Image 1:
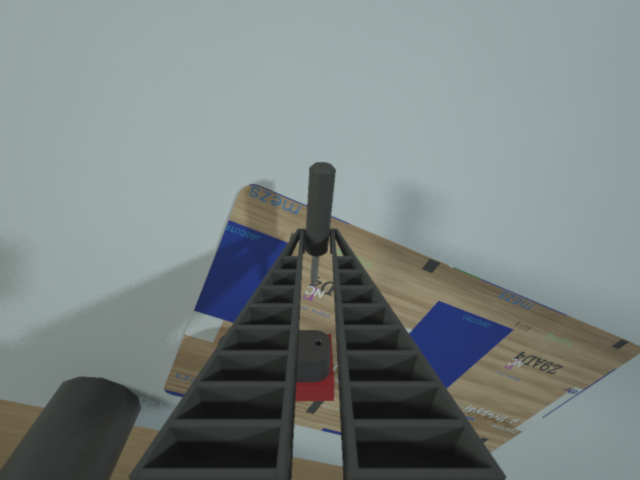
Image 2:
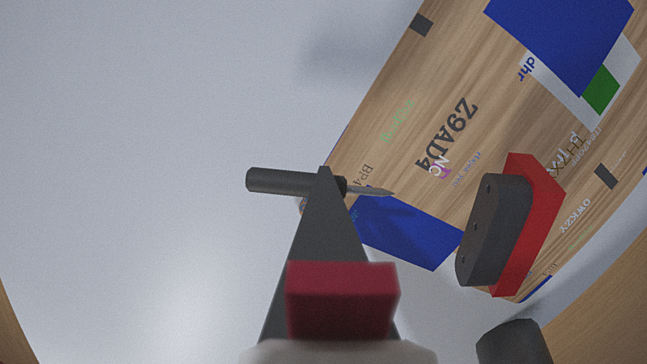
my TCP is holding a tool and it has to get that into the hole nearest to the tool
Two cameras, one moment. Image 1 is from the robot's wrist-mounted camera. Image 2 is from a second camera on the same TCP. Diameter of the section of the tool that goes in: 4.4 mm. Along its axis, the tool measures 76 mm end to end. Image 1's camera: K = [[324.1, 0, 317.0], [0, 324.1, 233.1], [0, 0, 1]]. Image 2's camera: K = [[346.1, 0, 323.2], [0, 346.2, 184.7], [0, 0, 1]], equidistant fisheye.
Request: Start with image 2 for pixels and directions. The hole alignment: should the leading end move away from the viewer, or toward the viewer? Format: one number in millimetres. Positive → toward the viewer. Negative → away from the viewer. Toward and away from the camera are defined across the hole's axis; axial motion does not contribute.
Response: -1
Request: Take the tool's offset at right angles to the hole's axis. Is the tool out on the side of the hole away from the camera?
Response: No
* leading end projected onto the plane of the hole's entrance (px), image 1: (313, 347)
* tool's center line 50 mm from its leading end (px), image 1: (319, 213)
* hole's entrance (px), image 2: (488, 189)
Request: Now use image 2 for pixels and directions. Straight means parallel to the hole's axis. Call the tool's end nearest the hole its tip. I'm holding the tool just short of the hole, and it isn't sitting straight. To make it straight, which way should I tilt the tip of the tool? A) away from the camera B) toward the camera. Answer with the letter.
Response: B
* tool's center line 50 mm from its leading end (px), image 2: (297, 183)
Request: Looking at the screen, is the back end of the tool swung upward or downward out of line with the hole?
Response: upward
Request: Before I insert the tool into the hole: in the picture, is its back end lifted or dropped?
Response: Lifted
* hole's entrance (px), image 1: (318, 342)
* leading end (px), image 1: (313, 287)
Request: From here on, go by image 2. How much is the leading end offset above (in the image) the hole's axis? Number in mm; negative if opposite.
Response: -5
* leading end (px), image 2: (394, 193)
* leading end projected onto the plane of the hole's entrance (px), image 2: (488, 197)
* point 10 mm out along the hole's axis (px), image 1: (318, 332)
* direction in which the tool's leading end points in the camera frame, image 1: [-0.07, 0.85, 0.53]
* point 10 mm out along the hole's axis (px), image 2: (472, 188)
